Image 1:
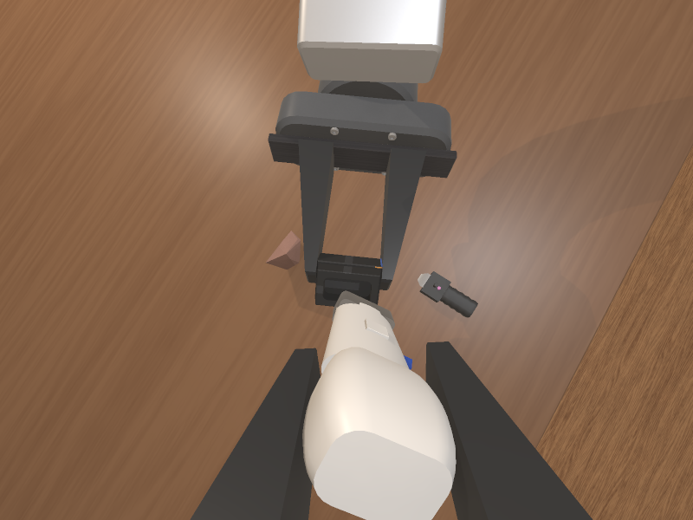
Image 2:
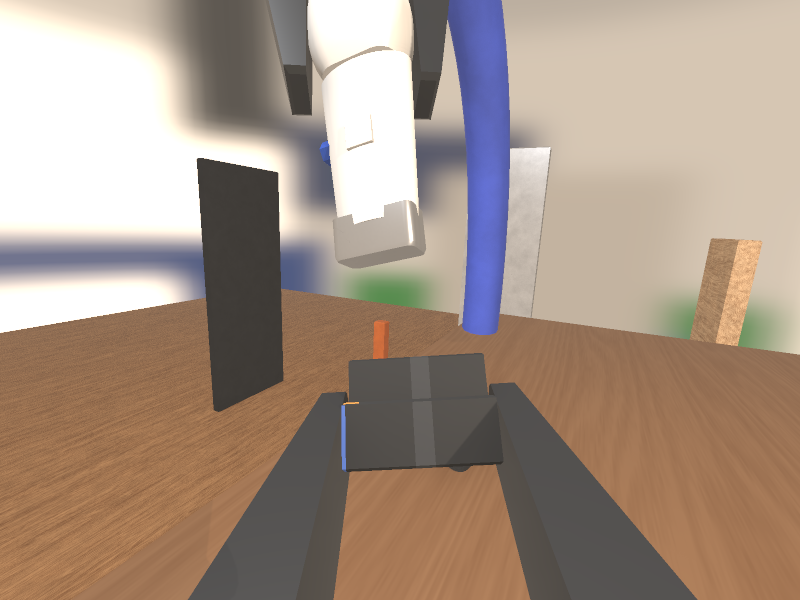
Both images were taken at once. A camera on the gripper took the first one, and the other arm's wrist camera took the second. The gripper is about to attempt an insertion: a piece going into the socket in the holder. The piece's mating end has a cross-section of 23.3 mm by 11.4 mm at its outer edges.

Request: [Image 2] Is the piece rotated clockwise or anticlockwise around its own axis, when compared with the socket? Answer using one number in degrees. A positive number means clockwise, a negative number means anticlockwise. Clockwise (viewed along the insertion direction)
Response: 20.7

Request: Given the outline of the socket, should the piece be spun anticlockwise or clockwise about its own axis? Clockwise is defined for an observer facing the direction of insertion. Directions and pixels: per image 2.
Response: Anticlockwise

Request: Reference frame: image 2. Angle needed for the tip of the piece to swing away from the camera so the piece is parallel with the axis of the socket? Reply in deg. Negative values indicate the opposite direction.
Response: -6.5

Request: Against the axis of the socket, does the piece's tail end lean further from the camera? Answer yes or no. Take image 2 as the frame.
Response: No

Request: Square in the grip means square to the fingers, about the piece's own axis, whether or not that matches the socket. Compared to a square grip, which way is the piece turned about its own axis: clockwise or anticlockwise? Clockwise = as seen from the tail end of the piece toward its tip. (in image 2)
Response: Clockwise

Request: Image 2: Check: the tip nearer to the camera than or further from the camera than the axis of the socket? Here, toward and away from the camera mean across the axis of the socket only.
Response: Nearer

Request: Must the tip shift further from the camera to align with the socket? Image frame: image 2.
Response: Yes

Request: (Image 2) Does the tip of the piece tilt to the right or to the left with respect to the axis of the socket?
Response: Right
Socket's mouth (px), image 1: (347, 290)
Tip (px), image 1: (362, 311)
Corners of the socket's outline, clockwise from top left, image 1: (323, 277), (372, 281), (369, 304), (322, 299)
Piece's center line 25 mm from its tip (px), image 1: (365, 336)
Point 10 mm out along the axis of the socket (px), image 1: (345, 299)
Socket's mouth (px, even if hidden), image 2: (416, 361)
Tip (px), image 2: (381, 258)
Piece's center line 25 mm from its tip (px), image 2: (373, 170)
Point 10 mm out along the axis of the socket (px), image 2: (413, 323)
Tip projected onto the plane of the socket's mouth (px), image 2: (385, 361)
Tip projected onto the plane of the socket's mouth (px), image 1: (362, 286)

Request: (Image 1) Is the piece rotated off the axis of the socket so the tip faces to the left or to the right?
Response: Left
